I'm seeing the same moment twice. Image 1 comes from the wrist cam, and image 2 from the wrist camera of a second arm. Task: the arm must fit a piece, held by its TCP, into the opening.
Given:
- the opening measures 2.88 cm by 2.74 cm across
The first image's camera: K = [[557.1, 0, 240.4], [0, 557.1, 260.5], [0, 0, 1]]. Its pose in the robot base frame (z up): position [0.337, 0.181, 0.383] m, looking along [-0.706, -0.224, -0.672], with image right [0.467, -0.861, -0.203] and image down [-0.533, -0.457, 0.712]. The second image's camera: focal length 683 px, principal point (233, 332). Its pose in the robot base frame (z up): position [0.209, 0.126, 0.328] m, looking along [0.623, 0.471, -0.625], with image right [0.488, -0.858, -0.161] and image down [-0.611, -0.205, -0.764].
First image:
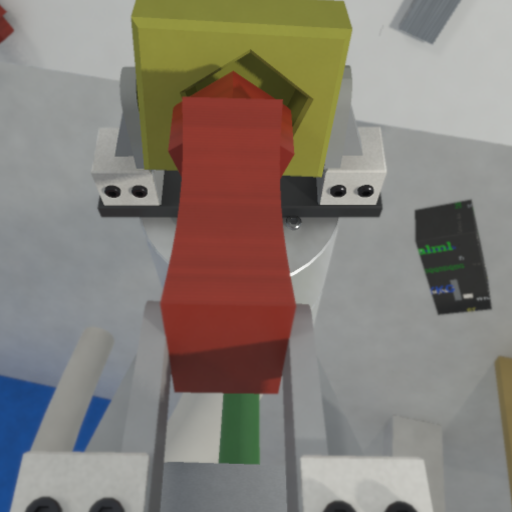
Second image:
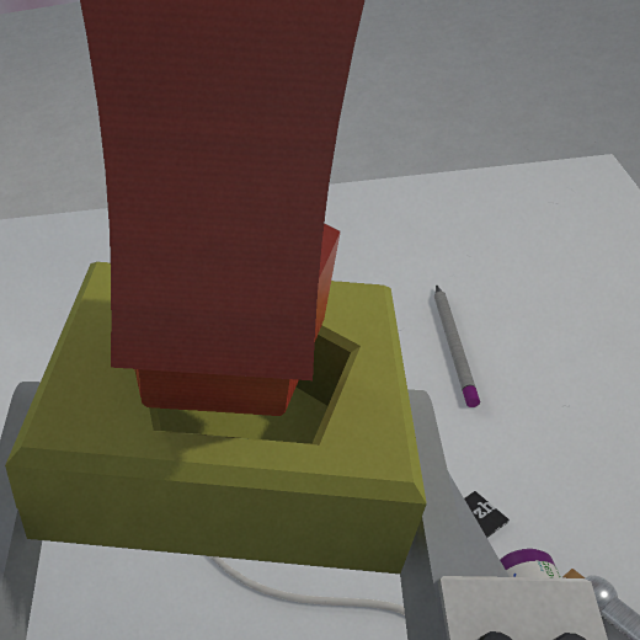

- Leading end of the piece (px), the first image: (232, 120)
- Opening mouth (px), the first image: (245, 114)
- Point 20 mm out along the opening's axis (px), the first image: (246, 167)
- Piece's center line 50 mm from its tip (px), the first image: (228, 300)
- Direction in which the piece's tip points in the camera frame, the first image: [0.00, -0.80, 0.60]
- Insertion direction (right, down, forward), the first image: [0.00, -0.74, 0.68]
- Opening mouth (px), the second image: (243, 361)
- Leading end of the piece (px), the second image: (219, 344)
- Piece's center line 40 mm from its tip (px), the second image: (229, 29)
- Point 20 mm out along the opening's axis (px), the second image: (253, 229)
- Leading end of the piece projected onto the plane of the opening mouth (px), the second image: (219, 359)
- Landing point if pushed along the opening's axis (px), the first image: (232, 114)

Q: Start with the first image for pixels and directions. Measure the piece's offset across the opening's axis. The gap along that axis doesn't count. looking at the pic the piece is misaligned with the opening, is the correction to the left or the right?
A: to the right

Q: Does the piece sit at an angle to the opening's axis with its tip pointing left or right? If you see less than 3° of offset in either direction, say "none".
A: none

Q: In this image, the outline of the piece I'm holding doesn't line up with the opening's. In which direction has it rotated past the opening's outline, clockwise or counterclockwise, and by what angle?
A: Counterclockwise, 1.6°.

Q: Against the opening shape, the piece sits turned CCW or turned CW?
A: CCW

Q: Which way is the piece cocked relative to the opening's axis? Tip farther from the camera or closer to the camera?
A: Closer

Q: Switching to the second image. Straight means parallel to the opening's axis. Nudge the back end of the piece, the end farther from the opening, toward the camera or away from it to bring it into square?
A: Away from it

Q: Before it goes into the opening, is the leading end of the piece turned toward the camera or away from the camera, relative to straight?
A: away
